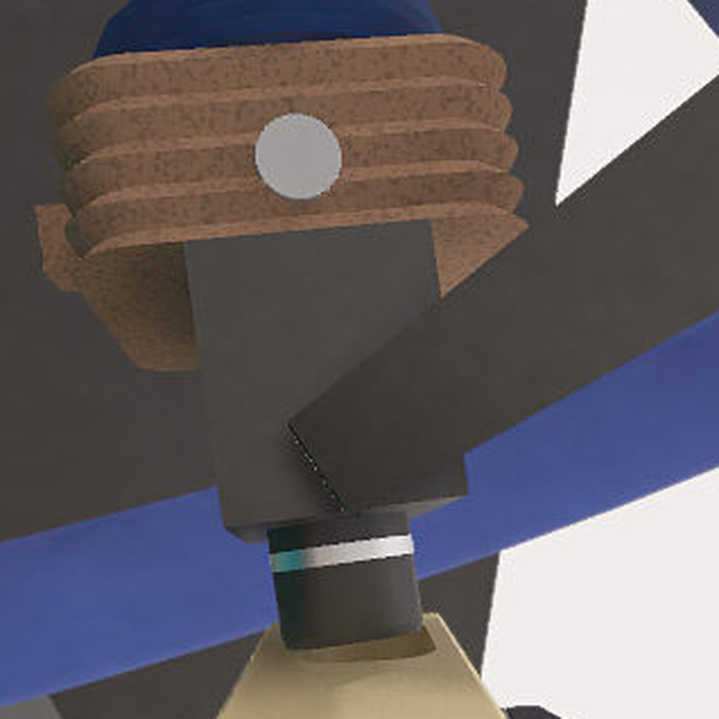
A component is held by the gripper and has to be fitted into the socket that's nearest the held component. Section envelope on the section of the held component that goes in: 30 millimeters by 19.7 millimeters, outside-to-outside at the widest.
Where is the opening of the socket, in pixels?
[366, 639]
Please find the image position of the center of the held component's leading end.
[349, 634]
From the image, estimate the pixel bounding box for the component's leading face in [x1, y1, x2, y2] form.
[286, 621, 420, 650]
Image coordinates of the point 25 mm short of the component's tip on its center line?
[326, 467]
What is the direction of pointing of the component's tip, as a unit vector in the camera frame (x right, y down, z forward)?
[0.14, 0.99, -0.01]
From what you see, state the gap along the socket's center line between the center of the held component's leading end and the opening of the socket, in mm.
2.0
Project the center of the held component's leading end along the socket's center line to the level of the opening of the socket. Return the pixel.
[350, 647]
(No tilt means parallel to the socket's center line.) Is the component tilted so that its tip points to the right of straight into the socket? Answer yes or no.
yes
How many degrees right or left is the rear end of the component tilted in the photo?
5° left.
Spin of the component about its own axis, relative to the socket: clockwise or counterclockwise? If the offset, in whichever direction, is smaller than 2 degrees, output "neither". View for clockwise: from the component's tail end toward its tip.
Counterclockwise
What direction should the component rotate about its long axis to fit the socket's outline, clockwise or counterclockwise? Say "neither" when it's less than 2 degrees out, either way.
Clockwise
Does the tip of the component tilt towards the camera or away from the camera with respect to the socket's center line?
Towards
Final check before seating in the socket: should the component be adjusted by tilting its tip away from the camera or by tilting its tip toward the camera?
It should be adjusted by tilting its tip 6° away from the camera.
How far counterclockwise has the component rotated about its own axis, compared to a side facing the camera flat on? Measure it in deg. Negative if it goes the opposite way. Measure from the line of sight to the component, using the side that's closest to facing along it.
+4
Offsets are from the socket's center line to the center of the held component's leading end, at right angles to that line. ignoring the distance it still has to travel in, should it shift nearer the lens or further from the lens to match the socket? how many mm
further from the lens, 5.5 mm
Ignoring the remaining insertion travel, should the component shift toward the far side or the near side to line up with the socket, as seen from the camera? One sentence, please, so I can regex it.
It should shift toward the far side.
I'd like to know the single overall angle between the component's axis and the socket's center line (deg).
8
